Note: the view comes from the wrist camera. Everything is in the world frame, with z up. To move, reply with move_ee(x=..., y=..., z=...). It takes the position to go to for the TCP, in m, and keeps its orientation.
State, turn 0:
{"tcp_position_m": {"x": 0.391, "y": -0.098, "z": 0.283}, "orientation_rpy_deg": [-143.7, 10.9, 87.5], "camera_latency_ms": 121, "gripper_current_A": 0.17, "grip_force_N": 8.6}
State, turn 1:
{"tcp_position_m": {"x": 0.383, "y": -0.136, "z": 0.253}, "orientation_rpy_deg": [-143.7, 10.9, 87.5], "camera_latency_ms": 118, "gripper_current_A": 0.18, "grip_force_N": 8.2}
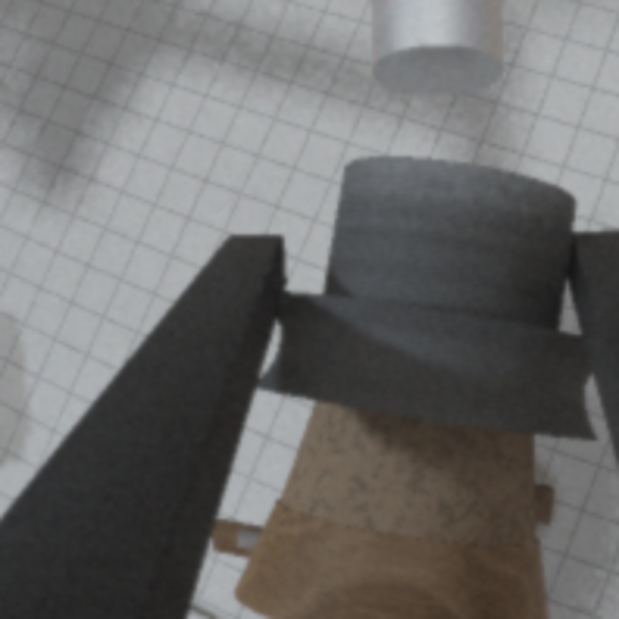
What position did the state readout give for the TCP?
{"x": 0.383, "y": -0.136, "z": 0.253}
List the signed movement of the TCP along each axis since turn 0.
{"x": -0.008, "y": -0.038, "z": -0.030}
